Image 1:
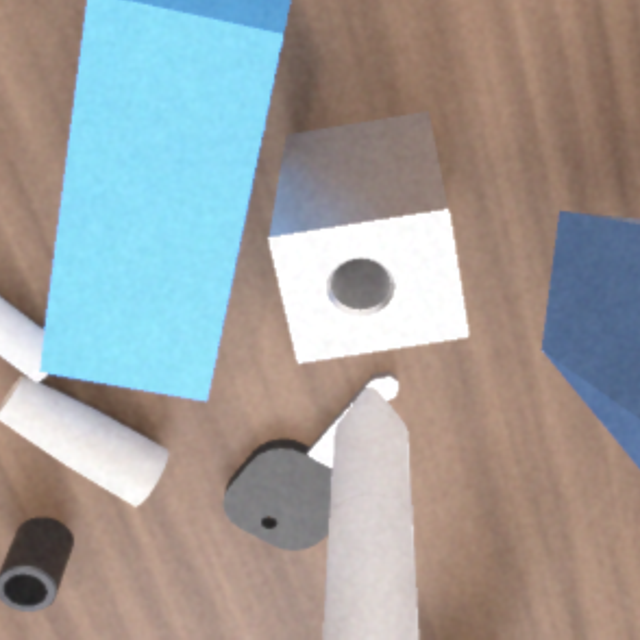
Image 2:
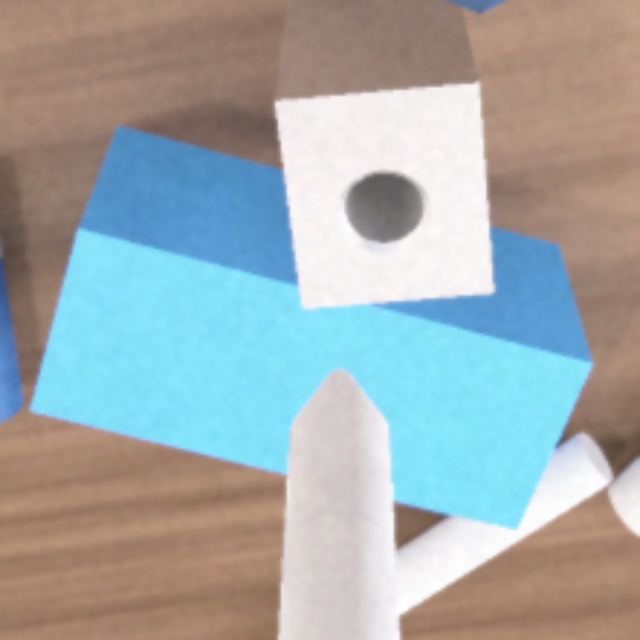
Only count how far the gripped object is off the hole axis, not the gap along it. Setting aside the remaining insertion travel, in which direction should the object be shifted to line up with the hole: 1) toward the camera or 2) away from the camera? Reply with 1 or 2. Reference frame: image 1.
2

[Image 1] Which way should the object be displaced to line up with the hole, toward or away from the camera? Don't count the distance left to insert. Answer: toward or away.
away

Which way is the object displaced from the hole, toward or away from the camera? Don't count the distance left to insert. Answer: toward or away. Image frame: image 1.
toward

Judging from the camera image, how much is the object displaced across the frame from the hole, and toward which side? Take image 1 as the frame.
1.2 mm toward the right
